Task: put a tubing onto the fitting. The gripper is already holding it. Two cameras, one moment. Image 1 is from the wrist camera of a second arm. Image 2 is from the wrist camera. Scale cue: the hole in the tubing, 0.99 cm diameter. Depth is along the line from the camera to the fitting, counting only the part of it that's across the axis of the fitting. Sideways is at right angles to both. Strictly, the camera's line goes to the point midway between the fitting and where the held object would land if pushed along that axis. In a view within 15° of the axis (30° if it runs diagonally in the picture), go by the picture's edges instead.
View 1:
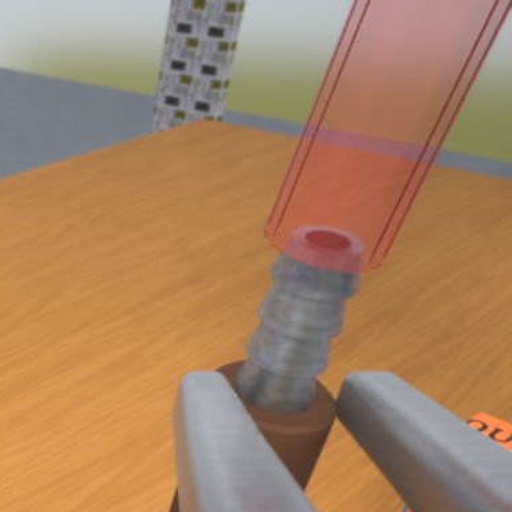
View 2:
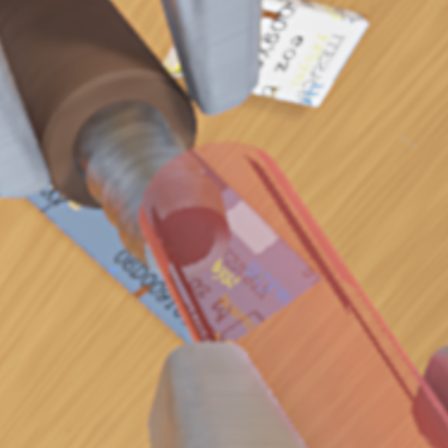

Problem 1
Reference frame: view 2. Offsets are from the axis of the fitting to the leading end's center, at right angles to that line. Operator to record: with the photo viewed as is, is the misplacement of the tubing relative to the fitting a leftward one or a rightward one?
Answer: Rightward
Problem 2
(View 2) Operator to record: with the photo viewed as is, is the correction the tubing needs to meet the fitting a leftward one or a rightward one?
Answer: Leftward
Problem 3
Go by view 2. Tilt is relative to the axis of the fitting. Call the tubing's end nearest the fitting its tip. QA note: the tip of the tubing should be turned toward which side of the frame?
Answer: Left
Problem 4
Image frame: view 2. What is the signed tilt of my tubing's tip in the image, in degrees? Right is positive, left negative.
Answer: 3°
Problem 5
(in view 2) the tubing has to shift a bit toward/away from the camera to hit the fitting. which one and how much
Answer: away, 3.0 mm
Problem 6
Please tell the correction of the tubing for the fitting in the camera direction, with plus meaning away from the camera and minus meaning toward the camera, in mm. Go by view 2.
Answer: +3.0 mm
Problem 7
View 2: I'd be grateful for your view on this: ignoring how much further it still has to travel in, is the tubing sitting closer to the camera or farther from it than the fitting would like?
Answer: closer
